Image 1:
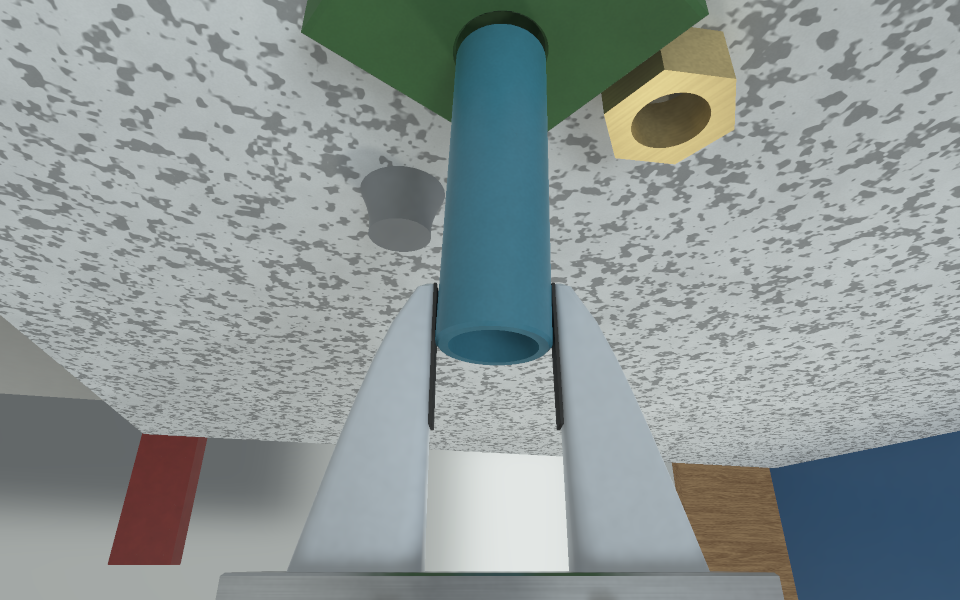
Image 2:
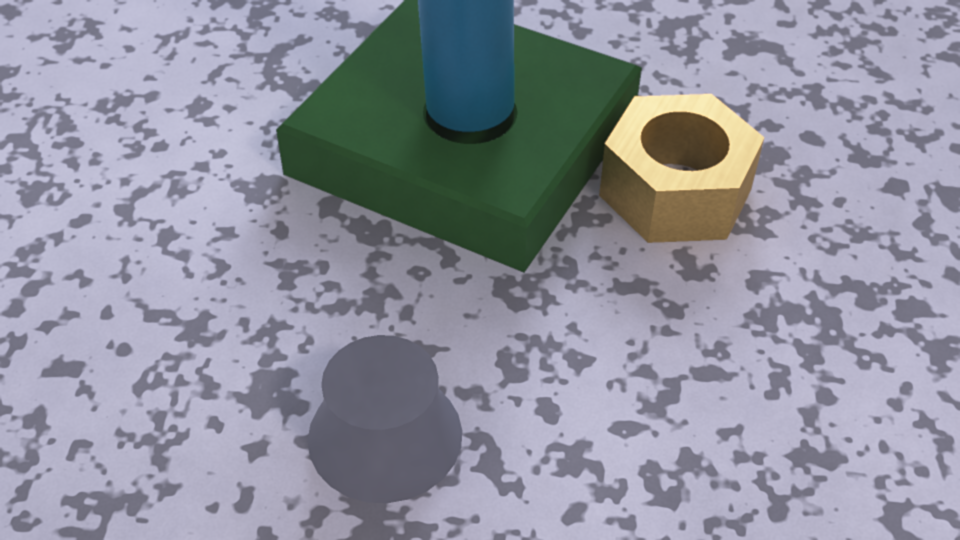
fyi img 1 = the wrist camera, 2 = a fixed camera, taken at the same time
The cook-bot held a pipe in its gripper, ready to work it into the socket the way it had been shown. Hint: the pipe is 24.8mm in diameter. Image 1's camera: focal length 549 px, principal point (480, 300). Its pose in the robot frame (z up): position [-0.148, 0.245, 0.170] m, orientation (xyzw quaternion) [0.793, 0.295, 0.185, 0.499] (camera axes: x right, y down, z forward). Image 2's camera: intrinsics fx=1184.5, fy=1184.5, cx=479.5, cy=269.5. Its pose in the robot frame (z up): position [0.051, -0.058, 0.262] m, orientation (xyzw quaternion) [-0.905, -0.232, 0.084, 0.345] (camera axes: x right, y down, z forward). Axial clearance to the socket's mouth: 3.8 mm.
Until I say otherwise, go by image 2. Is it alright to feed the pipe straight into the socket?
Yes. It's lined up and straight, so push it straight in.
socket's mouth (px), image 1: (500, 53)
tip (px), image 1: (500, 63)
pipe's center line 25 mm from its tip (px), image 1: (498, 132)
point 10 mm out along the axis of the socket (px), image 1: (501, 79)
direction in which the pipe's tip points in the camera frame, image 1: [0.04, -0.90, 0.43]
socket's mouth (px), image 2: (470, 112)
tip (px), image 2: (470, 101)
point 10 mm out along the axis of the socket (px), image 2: (470, 84)
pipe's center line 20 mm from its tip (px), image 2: (467, 44)
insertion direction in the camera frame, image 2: [-0.01, 0.66, 0.75]
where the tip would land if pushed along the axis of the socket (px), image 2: (470, 112)
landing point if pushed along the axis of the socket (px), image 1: (500, 53)
